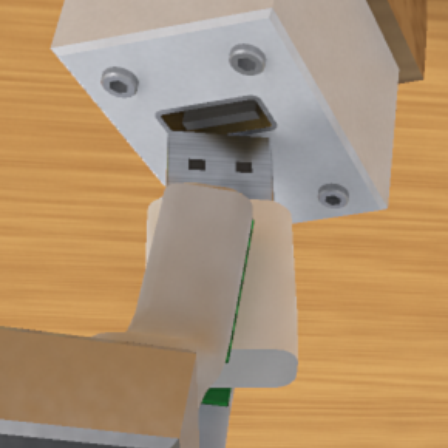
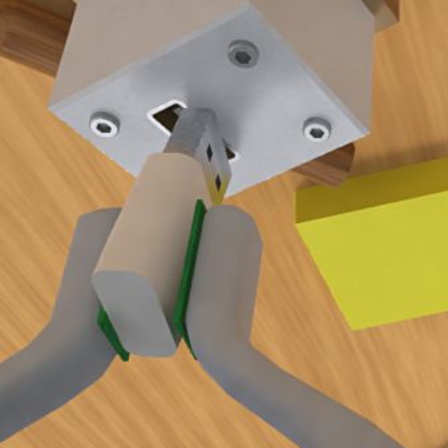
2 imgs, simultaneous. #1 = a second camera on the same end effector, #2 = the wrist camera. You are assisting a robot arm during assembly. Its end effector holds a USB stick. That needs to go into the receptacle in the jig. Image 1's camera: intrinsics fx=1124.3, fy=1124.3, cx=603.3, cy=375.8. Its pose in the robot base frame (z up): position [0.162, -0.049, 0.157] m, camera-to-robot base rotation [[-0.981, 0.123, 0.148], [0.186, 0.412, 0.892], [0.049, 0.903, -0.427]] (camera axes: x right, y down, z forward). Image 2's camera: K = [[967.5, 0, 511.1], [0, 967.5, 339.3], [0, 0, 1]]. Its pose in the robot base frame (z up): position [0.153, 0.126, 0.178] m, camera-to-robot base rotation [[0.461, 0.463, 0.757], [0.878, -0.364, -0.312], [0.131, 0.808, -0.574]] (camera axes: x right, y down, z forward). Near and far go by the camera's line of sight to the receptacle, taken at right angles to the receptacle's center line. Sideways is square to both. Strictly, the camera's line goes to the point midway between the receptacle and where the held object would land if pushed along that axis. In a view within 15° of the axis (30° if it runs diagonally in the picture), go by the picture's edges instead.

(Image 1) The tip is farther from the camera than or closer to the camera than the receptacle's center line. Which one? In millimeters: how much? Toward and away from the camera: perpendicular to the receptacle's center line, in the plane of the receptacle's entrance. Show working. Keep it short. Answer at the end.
Image 1: tip at (219, 146), receptacle at (216, 120)
Image 2: tip at (208, 142), receptacle at (194, 136)
Let g be the gap along the axis, d the offset away from image 1's camera, and s the offset to the right in image 1
s ≈ 0.9 mm
In image 1 it looks 3.0 mm out along the axis: 0.75 g + 0.66 d = 3.0
In image 2 it looks 2.0 mm across the axis (right is positive): 0.96 d - 0.26 s = 2.0
Solving: g = 2.0 mm, d = 2.3 mm
Final answer: Farther, 2.3 mm
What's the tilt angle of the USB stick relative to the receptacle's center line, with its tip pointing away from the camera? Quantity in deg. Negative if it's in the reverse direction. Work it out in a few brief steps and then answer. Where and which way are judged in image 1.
If it were straight, the USB stick would be seen about 50° from end-on
It's seen about 44° from end-on
Its tail end leans 50 - 44 = 6° closer to the camera, so its tip points farther from the camera
Final answer: +6
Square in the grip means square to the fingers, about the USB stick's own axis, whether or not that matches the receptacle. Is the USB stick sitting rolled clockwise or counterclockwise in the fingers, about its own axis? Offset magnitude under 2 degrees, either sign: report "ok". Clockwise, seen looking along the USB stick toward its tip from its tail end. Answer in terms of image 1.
ok
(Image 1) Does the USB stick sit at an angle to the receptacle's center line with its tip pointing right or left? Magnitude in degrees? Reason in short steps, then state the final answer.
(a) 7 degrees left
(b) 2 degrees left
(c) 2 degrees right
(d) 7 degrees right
Tip at (219, 146)
30 mm back along its center line: (222, 340)
If it were straight, that would be at (182, 354)
The difference has a component of 36.6 px right
At about 9.7 px/mm, that's 36.6 / 9.7 = 3.8 mm
Its tail end leans asin(3.8 / 30) = 7° that way, so its tip points left
Final answer: a
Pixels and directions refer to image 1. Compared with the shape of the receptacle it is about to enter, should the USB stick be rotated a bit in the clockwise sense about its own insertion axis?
No
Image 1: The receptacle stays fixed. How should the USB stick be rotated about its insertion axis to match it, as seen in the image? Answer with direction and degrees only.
counterclockwise 28 degrees
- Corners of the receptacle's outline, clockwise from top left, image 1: (159, 114), (255, 98), (273, 126), (179, 141)
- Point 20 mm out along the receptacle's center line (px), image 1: (192, 252)
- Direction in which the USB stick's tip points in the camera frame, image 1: [-0.20, -0.81, 0.55]
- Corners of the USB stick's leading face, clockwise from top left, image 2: (182, 106), (214, 107), (233, 175), (203, 174)
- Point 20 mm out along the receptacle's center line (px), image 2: (176, 243)
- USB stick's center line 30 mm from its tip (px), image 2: (145, 292)
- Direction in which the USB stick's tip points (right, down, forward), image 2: [0.05, -0.75, 0.66]
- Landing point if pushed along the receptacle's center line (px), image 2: (210, 132)
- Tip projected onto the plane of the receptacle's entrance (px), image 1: (222, 134)
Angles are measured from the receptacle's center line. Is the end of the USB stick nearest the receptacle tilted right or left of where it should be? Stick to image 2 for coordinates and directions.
right
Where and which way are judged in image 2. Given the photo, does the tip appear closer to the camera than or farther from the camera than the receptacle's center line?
Closer
